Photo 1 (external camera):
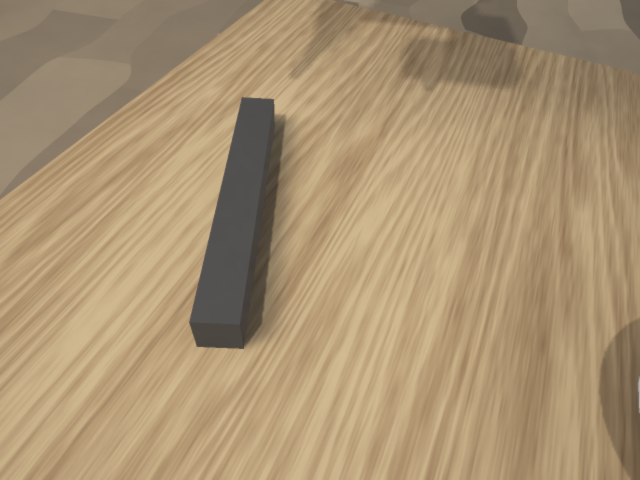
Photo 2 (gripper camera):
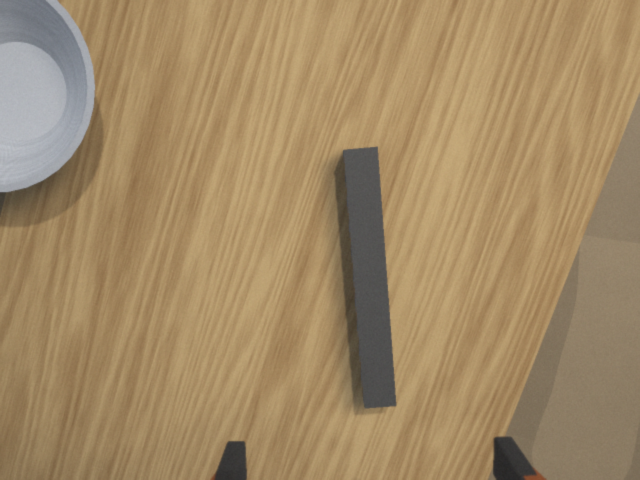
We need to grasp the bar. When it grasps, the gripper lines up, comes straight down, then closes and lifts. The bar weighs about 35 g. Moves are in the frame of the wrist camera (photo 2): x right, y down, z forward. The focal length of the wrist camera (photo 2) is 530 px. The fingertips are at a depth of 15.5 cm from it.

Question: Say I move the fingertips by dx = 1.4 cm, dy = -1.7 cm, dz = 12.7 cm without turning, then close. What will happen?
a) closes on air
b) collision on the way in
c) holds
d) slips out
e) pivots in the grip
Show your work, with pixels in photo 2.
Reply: Open fingertips: (305, 328) and (440, 325)
Their height above the table: 0.6 cm
Way in: clear.
The fingers overlap it by 1.1 cm from their tips.
Width at the pads: 1.6 cm
Once gripped, the pads press on it head-on.
Weight: about 35 g
Center of mass: (369, 278), 2.7 cm horizontally from the middle of where it's gripped
The pads can hold that.
Answer: c

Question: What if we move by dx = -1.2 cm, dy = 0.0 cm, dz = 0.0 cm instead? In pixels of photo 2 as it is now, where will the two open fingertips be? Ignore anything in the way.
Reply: (206, 459) and (451, 455)

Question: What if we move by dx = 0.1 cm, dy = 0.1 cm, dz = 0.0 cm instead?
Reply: (249, 463) and (496, 459)
